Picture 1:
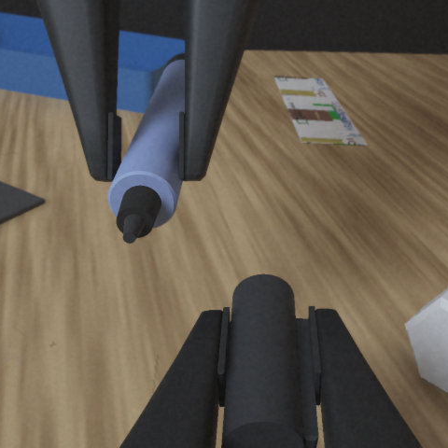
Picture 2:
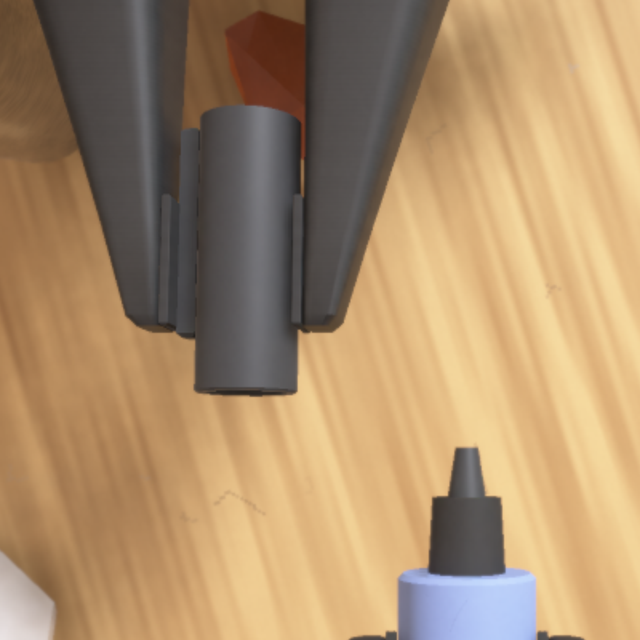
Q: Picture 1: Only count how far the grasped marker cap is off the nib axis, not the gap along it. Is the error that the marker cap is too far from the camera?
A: Yes
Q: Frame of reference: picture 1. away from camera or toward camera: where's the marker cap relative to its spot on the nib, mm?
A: away from camera, 5 mm
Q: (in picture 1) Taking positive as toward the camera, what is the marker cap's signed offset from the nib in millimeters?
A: -5 mm
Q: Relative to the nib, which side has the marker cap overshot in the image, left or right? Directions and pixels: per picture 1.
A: Right
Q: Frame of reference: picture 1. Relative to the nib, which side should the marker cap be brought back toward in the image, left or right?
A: Left
